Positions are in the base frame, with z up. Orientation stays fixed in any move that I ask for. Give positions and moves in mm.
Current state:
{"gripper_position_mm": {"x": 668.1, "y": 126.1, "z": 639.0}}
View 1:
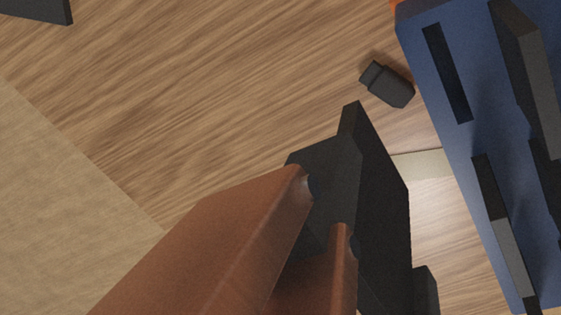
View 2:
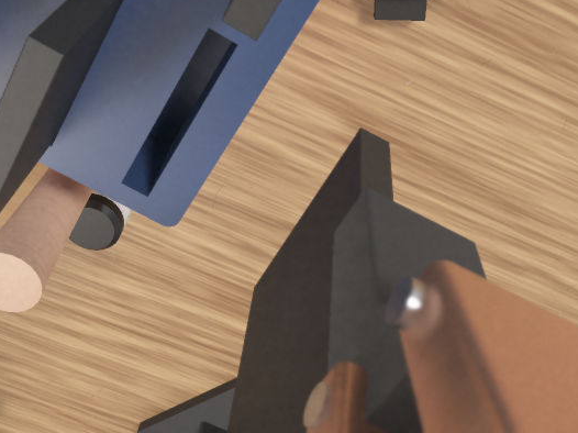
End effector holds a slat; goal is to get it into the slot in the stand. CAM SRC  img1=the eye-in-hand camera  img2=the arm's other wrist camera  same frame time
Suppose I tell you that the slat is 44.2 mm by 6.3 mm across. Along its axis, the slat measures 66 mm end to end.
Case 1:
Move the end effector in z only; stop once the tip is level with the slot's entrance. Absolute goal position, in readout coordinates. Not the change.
{"x": 668.1, "y": 126.1, "z": 616.0}
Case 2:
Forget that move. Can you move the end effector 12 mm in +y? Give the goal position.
{"x": 668.1, "y": 138.1, "z": 639.0}
